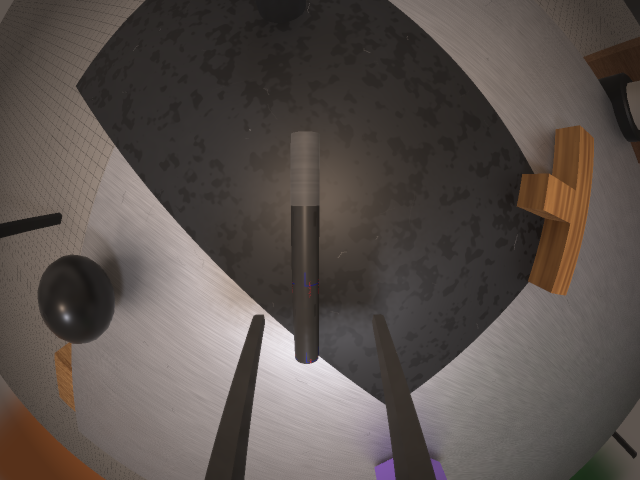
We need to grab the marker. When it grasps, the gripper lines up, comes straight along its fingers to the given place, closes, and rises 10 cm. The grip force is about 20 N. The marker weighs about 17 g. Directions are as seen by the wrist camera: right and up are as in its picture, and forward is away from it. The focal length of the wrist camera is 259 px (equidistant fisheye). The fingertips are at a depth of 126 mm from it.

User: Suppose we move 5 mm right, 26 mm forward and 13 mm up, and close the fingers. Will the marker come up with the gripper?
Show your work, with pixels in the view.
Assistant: Open fingertips: (281, 284) and (372, 284)
Their height above the table: 9 mm
Way in: clear.
The fingers overlap it by 9 mm from their tips.
Width at the pads: 16 mm
Once gripped, the pads press on it about 10° from head-on.
Weight: about 17 g
Center of mass: (305, 256)
The pads can hold that.
Answer: Yes.

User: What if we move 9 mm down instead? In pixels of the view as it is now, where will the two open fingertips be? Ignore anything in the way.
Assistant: (265, 335) and (371, 334)

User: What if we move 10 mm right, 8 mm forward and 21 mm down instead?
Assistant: (287, 349) and (386, 347)

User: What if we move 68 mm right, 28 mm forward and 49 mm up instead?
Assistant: (385, 225) and (462, 226)
